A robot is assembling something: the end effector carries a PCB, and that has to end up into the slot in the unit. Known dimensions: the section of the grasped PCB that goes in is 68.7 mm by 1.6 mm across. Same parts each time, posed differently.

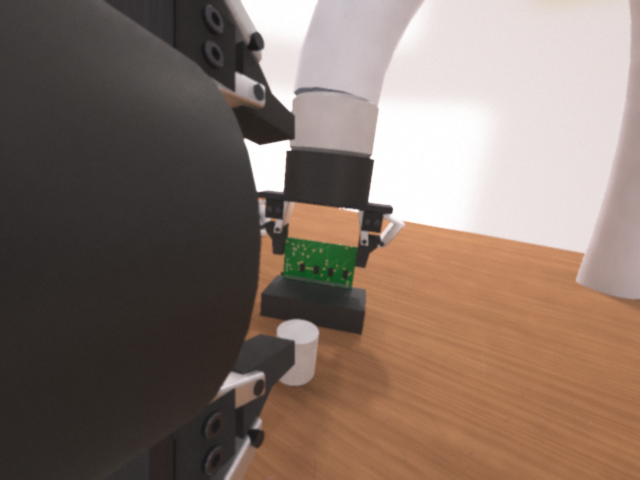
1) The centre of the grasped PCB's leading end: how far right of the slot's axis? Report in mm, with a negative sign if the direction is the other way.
0.0

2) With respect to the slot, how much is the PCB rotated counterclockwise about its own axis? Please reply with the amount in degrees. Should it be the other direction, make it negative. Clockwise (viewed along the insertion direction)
0

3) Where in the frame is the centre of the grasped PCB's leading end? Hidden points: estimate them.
x=316, y=283

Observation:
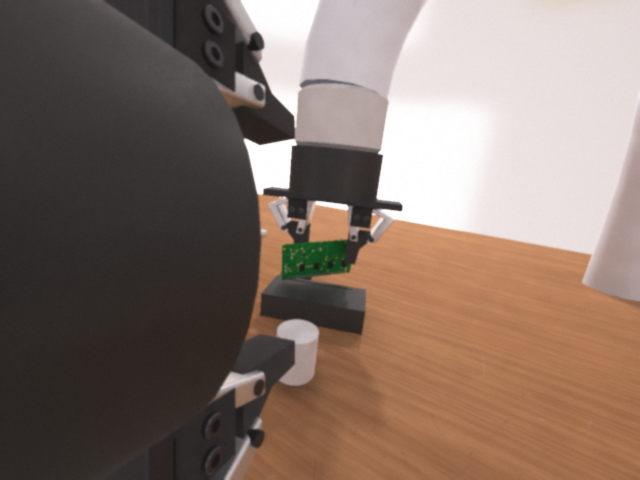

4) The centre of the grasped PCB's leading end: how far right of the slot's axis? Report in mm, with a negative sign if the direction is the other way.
-0.9

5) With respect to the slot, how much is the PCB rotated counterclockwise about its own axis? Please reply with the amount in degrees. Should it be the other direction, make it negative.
26

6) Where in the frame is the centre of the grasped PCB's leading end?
x=316, y=275

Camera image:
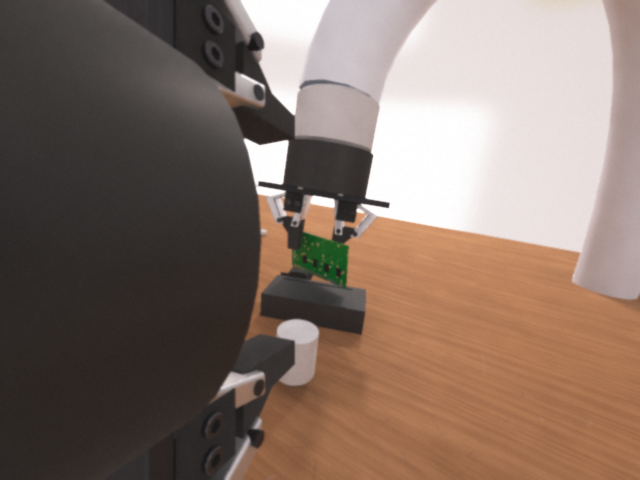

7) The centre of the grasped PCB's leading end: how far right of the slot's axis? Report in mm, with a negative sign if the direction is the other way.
-0.2

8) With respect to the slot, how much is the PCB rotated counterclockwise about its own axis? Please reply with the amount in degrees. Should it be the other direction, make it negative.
-30

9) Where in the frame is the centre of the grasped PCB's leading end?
x=317, y=276

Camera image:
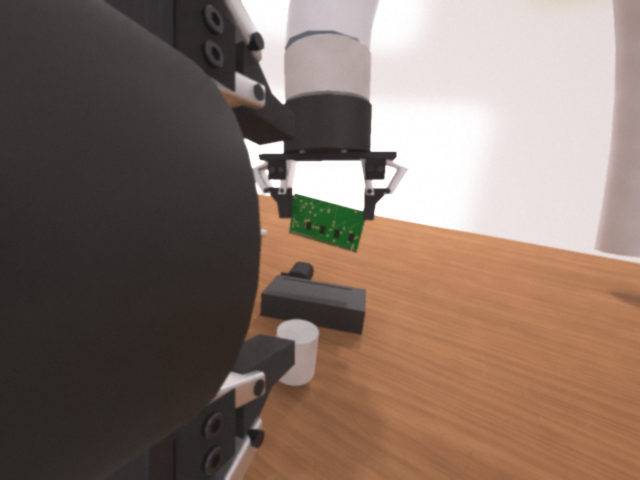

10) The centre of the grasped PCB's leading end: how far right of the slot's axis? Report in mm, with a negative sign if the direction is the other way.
1.0

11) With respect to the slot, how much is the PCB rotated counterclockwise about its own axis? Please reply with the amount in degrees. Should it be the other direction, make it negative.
-5

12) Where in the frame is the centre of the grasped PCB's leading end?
x=322, y=242

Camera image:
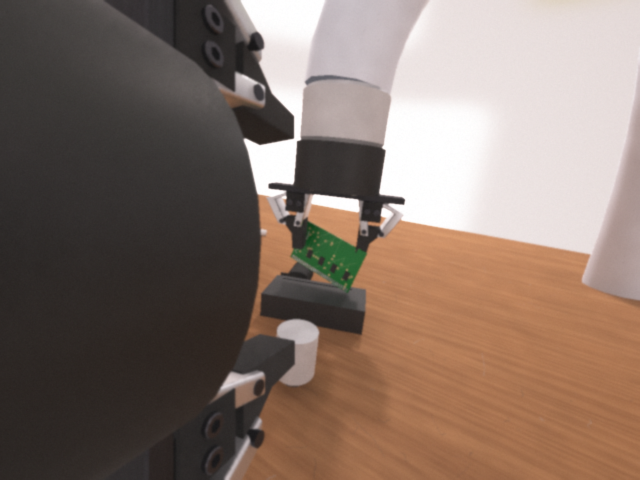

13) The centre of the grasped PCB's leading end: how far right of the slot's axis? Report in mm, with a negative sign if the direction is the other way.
0.0

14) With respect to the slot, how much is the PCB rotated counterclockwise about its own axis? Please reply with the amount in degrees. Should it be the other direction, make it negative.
-19

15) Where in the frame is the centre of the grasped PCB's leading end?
x=317, y=274
